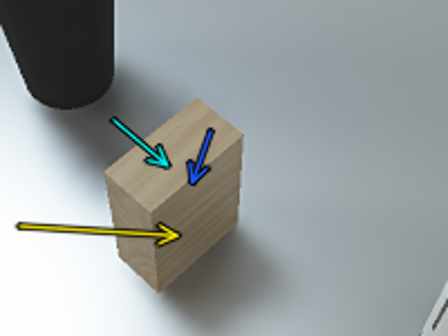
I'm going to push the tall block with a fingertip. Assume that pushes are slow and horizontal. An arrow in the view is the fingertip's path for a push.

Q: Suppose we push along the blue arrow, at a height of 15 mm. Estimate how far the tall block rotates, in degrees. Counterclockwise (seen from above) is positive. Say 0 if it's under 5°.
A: 0
